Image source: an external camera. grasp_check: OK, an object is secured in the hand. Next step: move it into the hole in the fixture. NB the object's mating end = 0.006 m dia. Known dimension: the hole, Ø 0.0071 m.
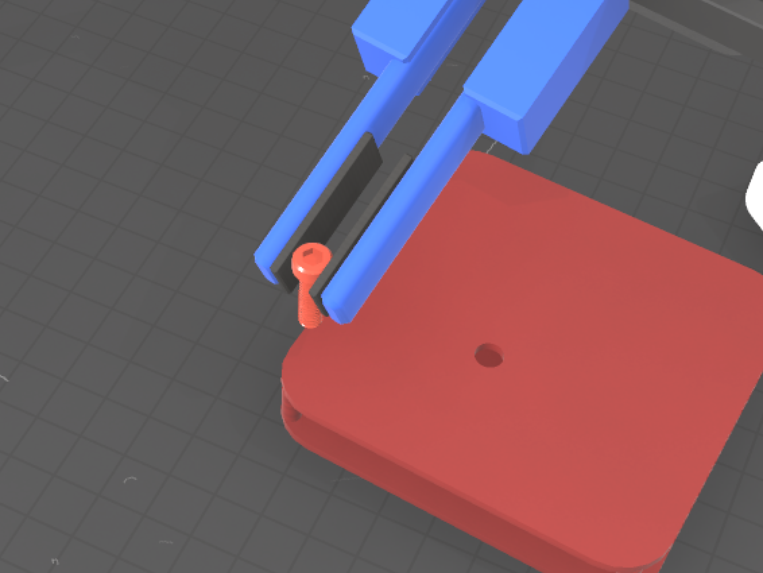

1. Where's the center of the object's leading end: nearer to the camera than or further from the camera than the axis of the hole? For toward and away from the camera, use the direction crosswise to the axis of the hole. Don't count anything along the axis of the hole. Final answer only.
Further
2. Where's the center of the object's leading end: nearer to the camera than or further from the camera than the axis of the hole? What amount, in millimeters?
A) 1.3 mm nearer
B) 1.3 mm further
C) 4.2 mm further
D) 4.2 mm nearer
B
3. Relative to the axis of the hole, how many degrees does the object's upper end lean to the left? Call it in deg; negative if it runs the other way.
0
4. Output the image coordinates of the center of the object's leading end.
[310, 318]
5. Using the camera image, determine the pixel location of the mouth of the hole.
[489, 355]
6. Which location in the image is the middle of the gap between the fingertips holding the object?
[298, 293]
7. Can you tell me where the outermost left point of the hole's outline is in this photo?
[474, 353]
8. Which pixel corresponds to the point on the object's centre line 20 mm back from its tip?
[312, 267]
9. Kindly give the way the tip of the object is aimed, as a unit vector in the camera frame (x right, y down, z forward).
[0.00, 0.56, 0.83]
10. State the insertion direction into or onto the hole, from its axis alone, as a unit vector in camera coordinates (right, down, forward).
[0.00, 0.56, 0.83]
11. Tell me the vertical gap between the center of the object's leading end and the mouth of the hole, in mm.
4.3 mm
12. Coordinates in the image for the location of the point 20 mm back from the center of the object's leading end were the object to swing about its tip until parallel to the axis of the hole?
[312, 267]
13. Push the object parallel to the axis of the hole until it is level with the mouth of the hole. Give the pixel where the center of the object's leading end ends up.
[310, 329]
